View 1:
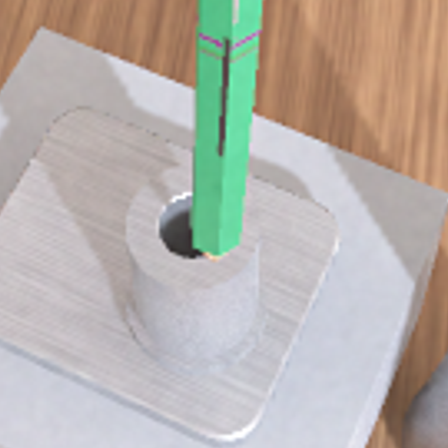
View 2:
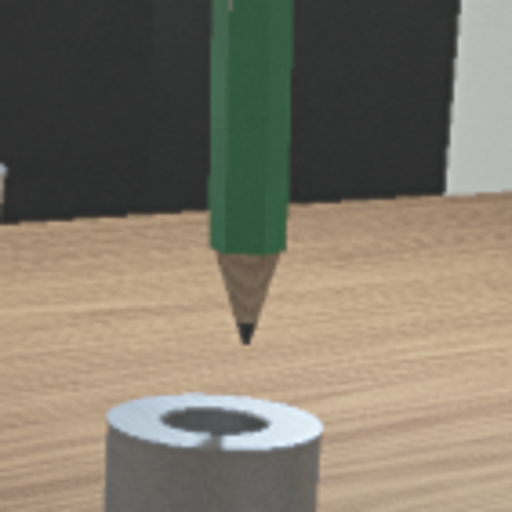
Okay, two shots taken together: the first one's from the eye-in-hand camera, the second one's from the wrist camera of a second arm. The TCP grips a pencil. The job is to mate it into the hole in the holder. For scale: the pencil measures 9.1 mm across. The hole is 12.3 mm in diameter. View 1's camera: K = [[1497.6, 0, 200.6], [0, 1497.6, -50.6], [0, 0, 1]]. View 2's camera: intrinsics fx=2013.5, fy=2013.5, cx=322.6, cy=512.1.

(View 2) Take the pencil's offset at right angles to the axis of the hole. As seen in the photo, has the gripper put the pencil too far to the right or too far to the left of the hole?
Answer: It has put it too far to the right.
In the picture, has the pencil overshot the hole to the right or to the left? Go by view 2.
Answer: It has overshot to the right.
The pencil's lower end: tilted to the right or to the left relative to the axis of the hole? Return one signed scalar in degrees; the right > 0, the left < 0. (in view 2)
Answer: +2.0
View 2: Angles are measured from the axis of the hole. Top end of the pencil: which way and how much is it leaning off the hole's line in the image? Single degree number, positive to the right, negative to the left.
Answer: -2.0°
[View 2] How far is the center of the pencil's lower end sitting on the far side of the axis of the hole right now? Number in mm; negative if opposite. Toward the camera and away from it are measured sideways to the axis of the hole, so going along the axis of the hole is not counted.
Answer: +9.9
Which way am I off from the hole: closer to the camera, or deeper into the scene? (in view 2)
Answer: Deeper into the scene.
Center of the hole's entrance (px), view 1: (192, 225)
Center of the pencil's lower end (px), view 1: (214, 260)
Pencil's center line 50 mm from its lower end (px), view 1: (222, 119)
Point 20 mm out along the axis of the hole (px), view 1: (190, 176)
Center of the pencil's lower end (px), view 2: (246, 344)
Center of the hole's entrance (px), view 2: (214, 420)
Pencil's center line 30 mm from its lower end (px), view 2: (250, 84)
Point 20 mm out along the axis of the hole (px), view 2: (223, 246)
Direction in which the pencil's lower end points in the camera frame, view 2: [-0.03, 0.96, 0.28]
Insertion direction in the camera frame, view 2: [-0.06, 0.96, 0.29]
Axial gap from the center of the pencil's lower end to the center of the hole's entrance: 6.9 mm
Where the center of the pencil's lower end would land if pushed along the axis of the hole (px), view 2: (242, 401)
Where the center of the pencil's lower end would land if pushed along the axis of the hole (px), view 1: (214, 275)
